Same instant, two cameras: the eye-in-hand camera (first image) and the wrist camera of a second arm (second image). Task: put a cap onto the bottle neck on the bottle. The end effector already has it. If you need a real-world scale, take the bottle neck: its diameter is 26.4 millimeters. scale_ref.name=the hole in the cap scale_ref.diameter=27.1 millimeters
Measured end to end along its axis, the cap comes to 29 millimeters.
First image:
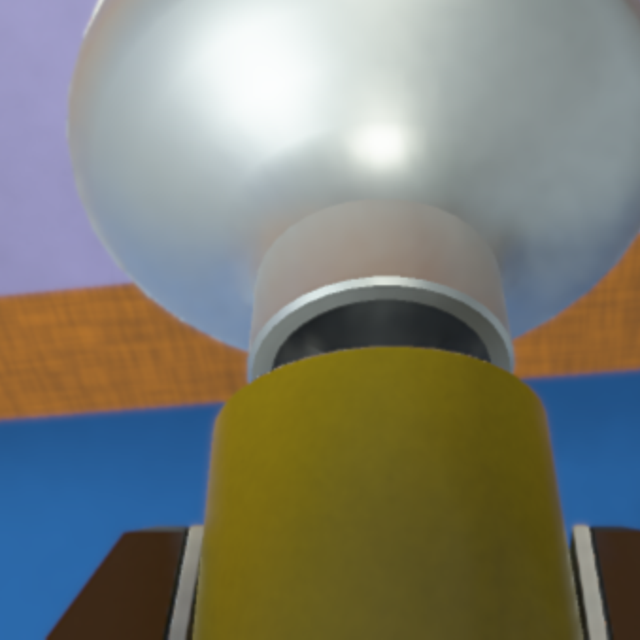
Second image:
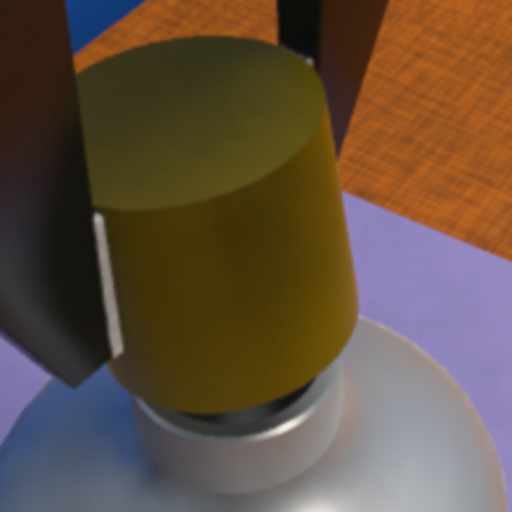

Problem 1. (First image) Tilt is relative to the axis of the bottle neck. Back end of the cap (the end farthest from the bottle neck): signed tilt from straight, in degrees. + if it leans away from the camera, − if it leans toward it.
10°
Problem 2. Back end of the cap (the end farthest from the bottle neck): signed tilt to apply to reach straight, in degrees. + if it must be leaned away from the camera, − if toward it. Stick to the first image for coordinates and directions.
-10°
